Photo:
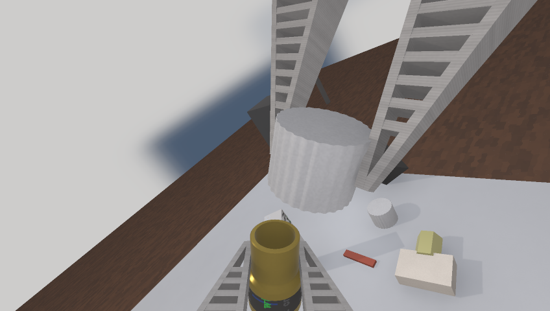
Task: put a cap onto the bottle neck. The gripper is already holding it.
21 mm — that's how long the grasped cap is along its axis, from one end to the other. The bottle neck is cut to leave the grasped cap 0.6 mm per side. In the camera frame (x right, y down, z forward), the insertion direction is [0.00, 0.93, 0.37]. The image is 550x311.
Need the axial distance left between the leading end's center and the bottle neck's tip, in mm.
32.0
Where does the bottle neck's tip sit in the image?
x=274, y=234
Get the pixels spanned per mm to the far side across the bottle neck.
1.6
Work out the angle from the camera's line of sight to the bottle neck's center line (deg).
50
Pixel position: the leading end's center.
x=309, y=184
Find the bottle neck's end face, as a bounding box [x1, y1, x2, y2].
[250, 219, 299, 251]
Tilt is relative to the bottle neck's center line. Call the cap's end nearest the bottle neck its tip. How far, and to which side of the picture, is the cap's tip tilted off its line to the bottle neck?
8° to the left
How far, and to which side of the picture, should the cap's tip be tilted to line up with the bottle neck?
8° to the right
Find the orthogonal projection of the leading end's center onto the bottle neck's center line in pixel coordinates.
x=274, y=165
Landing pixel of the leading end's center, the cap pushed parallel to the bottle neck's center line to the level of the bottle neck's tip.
x=304, y=261
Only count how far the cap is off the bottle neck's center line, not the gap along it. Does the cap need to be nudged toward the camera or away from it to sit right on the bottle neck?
Away from it
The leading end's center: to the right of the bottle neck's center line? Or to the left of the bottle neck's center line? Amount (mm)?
12.0 mm right
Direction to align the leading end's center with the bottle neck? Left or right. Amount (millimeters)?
12.0 mm left
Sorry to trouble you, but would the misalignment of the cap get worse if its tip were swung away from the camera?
Yes
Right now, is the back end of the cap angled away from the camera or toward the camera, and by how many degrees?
Toward the camera, 7 degrees
